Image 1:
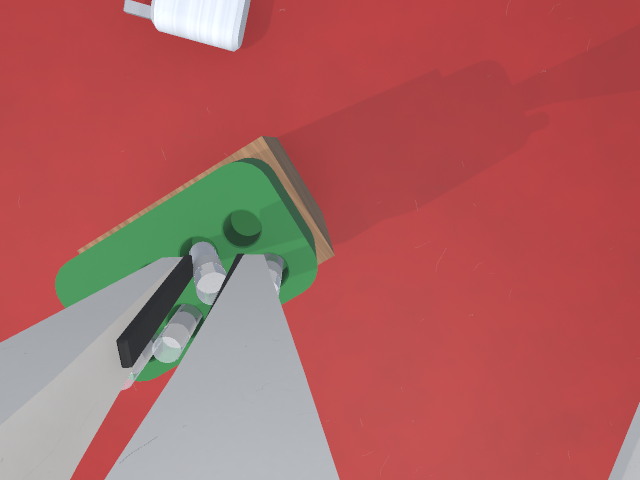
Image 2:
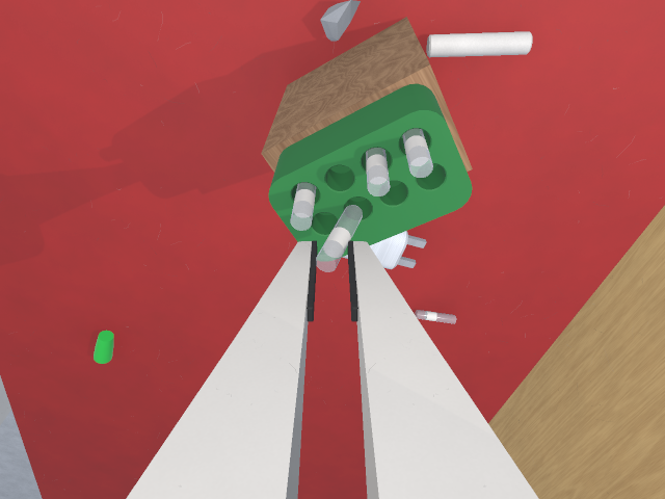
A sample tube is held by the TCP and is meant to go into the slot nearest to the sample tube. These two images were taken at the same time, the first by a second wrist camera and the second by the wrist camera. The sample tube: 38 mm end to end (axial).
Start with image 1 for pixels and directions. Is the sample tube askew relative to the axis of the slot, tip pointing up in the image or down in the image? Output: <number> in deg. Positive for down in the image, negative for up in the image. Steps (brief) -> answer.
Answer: Tip at (202, 253)
30 mm back along its center line: (211, 280)
If it were straight, that would be at (176, 283)
The difference has a component of 1.3 px up in the image
At about 3.67 px/mm, that's 1.3 / 3.67 = 0.4 mm
Its back end leans asin(0.4 / 30) = 1° that way, so its tip points down in the image
Answer: +1
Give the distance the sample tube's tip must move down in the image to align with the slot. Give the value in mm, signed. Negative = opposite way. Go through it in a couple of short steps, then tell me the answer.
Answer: Tip at (202, 253), slot at (198, 255)
Gap along the axis ≈ 1.2 mm
Pushed straight in, it lands at (203, 252)
Its miss has a component of 2.3 px up in the image
Scale that way ≈ 2.95 px/mm
Offset = 2.3 / 2.95 = 0.8 mm
Answer: +0.8
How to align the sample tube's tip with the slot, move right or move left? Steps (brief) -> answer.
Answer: Tip at (202, 253), slot at (198, 255)
Gap along the axis ≈ 1.2 mm
Pushed straight in, it lands at (203, 252)
Its miss has a component of 5.3 px right
Scale that way ≈ 3.07 px/mm
Offset = 5.3 / 3.07 = 1.7 mm
Answer: left
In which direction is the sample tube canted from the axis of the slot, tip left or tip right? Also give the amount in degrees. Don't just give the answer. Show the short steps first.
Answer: Tip at (202, 253)
30 mm back along its center line: (211, 280)
If it were straight, that would be at (176, 283)
The difference has a component of 33.3 px right
At about 3.89 px/mm, that's 33.3 / 3.89 = 8.6 mm
Its back end leans asin(8.6 / 30) = 17° that way, so its tip points left
Answer: left, 17 deg
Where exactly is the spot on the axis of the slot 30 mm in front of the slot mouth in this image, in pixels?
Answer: (171, 284)
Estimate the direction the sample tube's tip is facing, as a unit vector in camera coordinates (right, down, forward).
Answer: [-0.33, -0.20, 0.92]
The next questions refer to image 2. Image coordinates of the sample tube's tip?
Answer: (354, 212)
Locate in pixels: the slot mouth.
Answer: (358, 209)
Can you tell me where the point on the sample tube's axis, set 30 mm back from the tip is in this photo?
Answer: (332, 251)
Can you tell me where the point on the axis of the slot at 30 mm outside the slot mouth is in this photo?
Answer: (358, 250)
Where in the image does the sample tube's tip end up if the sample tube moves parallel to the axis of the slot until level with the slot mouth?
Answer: (354, 210)
